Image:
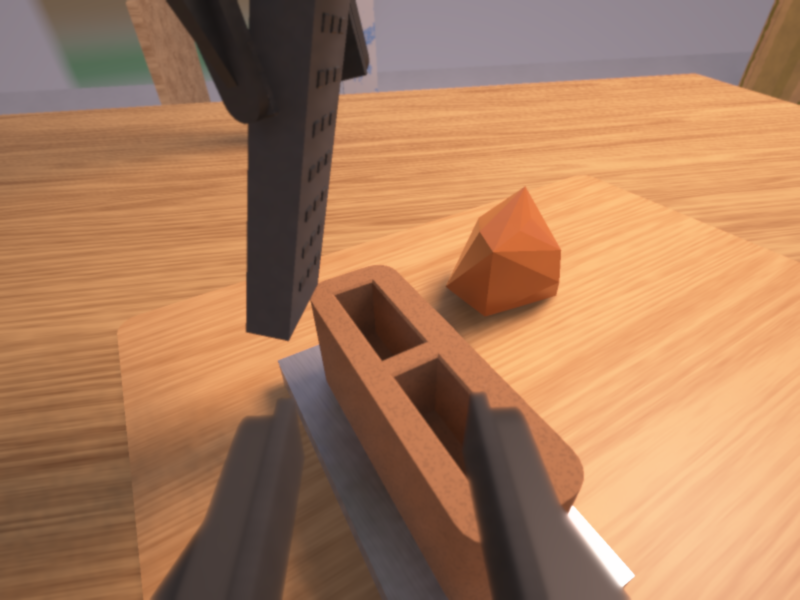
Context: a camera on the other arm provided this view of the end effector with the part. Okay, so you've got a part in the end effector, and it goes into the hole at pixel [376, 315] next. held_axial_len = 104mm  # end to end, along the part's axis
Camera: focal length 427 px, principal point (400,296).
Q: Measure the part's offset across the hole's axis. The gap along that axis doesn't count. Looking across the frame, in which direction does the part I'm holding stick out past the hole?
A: To the left.
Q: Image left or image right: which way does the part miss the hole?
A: Image left
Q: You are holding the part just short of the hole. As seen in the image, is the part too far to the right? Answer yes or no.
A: No
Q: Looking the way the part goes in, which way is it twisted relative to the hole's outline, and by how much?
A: Clockwise, 35°
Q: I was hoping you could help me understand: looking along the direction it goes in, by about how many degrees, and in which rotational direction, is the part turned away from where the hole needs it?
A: 35° clockwise
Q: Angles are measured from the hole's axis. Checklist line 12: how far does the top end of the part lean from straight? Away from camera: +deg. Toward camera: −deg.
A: 4°
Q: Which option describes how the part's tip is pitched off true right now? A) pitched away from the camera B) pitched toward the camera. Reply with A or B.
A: B
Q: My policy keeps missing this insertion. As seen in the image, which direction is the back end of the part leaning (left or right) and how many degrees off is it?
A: Right, 14 degrees
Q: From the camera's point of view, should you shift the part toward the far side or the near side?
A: The near side
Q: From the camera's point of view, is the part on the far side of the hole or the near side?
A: The far side
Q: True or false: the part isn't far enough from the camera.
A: False
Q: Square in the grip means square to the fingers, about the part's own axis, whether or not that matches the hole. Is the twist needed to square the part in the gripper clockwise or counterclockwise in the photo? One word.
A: clockwise
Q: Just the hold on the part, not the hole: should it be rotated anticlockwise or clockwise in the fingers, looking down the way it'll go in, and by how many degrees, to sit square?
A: Clockwise, 18°
